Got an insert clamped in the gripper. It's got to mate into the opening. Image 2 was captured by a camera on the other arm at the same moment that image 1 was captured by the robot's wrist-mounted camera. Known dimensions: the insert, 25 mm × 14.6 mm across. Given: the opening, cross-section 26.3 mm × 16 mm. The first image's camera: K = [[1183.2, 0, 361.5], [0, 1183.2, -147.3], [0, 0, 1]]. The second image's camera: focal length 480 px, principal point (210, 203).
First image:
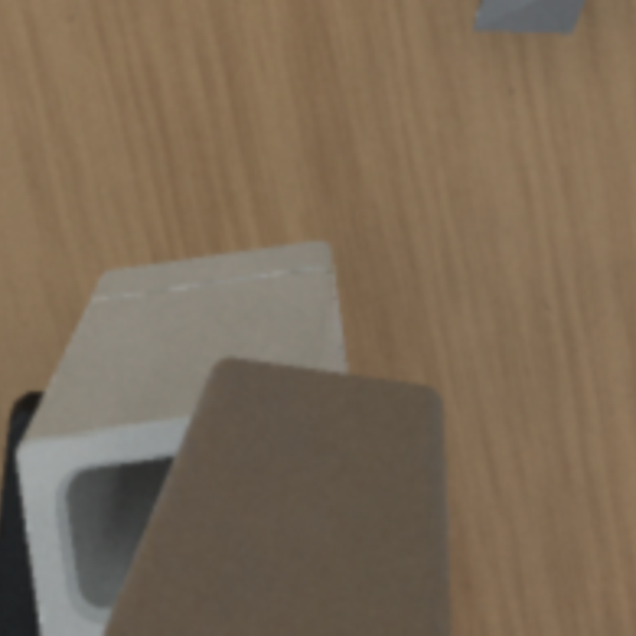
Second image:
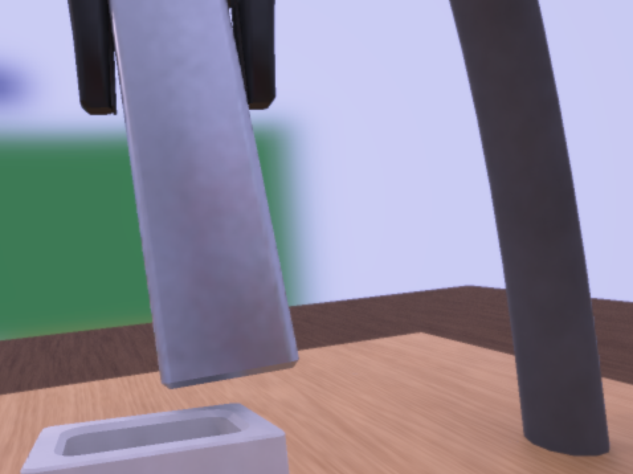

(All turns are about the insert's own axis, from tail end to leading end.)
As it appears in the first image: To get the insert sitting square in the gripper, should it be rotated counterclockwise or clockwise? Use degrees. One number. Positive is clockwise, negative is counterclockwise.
-8
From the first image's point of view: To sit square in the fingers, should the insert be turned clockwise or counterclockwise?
Counterclockwise
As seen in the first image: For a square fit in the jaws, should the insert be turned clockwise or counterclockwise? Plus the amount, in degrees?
Counterclockwise, 8°
